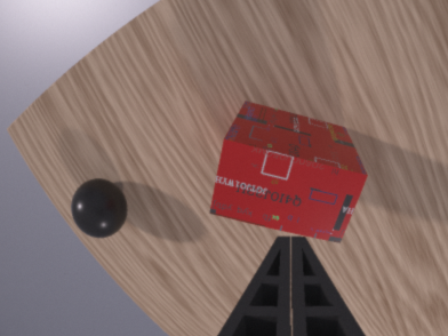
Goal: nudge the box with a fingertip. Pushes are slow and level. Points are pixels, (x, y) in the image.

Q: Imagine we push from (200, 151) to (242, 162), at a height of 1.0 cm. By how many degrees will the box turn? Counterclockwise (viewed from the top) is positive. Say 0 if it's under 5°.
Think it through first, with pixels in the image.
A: In the image, it goes mostly right.
The center of mass is at (287, 164). Projected to the push's height, it's at (287, 146).
The push's line passes below the center of mass.
Pushing right, below the center of mass, turns it counterclockwise.
Answer: 17
